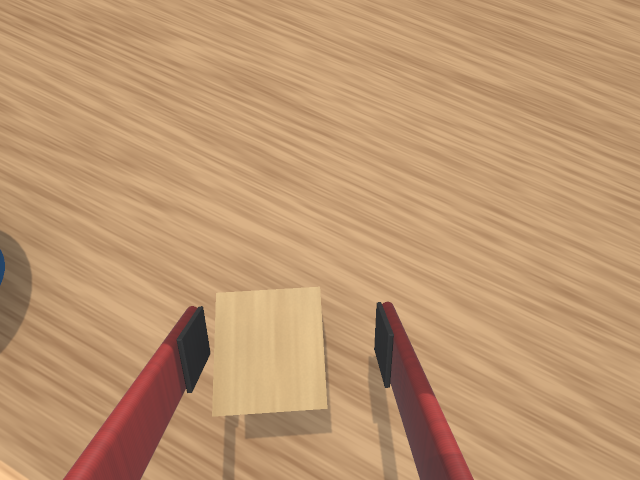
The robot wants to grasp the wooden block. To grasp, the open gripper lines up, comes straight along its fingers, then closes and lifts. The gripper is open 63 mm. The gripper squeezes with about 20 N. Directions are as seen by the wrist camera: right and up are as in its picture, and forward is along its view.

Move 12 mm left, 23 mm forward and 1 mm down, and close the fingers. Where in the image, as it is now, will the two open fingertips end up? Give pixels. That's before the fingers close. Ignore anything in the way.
(200, 318) and (339, 314)

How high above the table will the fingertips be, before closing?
26 mm

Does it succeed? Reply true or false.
true

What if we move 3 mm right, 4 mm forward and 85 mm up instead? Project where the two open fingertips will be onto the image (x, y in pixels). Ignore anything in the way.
(218, 109) and (379, 107)

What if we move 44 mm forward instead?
(238, 305) and (359, 302)

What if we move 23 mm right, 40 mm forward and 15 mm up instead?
(282, 276) and (406, 274)

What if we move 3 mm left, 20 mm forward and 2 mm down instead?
(217, 322) and (361, 318)

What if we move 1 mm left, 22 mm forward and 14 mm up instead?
(223, 283) and (364, 280)

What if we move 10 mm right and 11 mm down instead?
(233, 358) and (401, 354)

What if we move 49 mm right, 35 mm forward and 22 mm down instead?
(333, 354) and (461, 351)
